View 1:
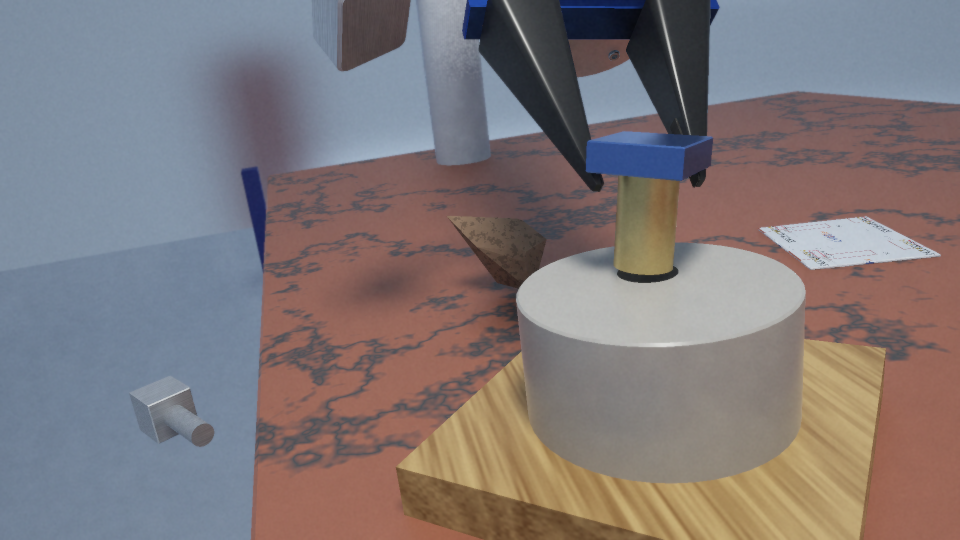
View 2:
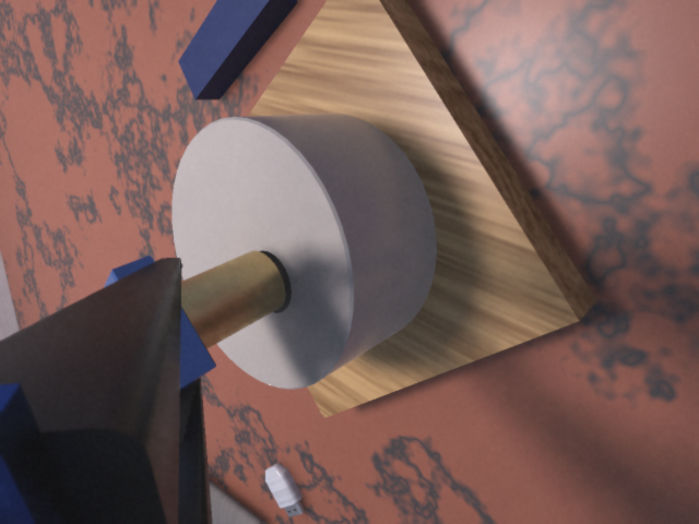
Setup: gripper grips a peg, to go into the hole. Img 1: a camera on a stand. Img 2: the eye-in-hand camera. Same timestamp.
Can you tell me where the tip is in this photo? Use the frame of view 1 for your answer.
(642, 266)
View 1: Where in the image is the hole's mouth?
(647, 272)
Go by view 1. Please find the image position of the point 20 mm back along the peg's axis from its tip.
(646, 210)
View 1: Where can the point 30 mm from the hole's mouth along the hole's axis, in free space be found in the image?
(643, 190)
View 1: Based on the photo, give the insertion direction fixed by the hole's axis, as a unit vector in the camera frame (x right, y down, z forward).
[0.12, 0.94, 0.31]
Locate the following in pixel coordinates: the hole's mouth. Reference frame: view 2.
(269, 282)
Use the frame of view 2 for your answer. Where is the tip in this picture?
(263, 280)
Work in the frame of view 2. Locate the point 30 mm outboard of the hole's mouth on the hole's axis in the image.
(187, 312)
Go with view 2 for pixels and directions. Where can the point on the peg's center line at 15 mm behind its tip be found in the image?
(225, 299)
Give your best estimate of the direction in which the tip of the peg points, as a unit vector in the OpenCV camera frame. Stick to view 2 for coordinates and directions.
[0.65, -0.36, 0.67]
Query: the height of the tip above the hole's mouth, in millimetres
2.5
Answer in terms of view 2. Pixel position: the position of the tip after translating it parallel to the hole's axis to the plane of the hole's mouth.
(269, 278)
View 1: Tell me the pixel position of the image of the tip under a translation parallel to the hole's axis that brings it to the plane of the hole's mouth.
(643, 272)
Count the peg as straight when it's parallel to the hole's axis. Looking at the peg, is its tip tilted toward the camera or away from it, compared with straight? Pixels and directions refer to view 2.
toward
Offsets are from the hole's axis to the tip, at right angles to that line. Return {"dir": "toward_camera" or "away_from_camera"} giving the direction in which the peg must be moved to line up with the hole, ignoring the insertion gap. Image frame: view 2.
{"dir": "away_from_camera"}
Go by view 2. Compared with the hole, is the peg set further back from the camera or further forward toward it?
Further forward
